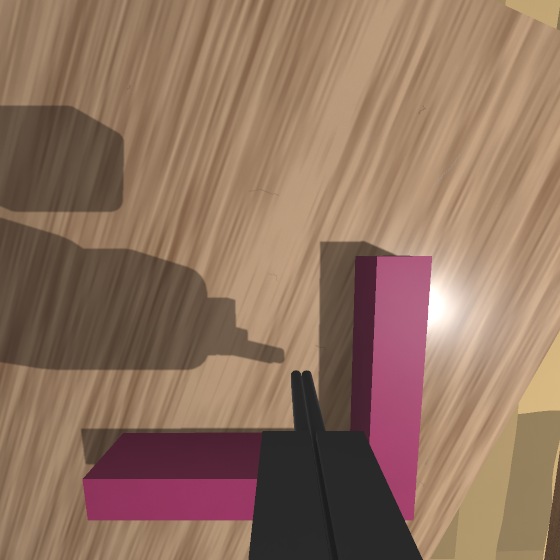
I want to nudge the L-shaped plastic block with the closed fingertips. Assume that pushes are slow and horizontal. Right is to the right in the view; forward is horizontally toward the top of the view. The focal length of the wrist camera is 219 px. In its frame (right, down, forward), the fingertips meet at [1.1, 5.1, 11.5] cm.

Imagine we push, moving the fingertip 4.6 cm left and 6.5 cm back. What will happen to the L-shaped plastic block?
It slides, and turns counterclockwise by about 10° (seen from above).

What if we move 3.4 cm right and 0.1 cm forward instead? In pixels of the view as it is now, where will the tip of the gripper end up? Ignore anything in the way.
[365, 376]
